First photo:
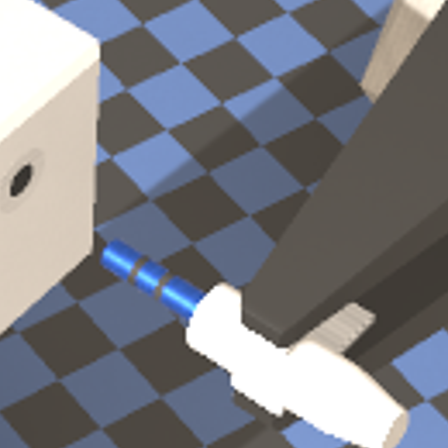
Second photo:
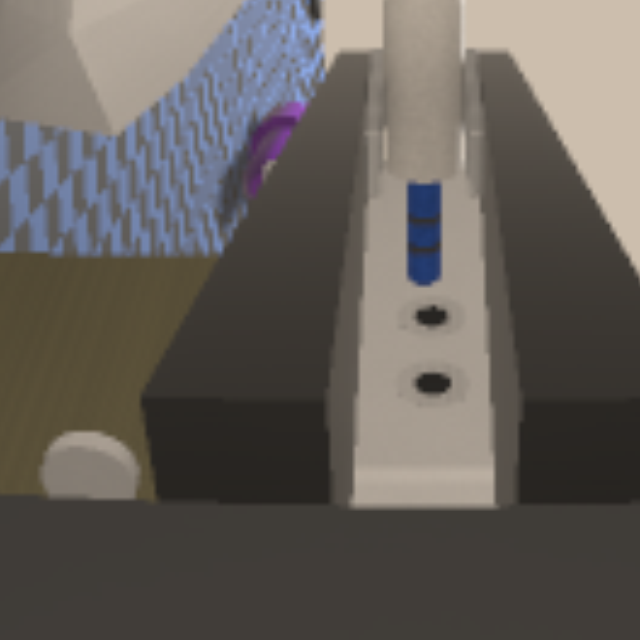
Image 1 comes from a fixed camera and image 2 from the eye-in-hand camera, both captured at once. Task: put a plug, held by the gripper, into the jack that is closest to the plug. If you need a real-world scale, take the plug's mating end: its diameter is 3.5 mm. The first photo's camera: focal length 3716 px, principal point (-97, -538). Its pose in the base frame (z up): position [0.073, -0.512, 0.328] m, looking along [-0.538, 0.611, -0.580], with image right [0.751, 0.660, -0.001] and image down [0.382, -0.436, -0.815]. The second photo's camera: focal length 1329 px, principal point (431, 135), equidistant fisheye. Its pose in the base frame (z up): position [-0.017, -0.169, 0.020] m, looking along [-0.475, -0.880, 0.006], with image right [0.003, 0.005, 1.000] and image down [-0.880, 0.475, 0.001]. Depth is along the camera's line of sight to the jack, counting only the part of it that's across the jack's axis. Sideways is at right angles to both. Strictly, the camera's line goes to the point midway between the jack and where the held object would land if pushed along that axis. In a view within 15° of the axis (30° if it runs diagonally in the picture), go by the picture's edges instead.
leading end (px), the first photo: (108, 250)
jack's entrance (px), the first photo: (21, 180)
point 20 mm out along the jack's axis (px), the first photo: (161, 269)
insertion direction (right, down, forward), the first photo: [-0.75, -0.38, 0.54]
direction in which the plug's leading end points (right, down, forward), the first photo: [-0.75, -0.38, 0.54]
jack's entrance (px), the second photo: (432, 383)
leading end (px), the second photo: (424, 279)
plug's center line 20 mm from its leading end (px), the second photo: (424, 110)
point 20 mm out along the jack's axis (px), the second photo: (433, 231)
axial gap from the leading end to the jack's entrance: 13.3 mm
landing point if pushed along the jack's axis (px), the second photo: (424, 377)
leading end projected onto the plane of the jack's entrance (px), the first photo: (15, 191)
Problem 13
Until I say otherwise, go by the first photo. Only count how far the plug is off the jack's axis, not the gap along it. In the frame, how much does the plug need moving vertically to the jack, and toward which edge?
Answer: 1.4 mm, toward the top edge
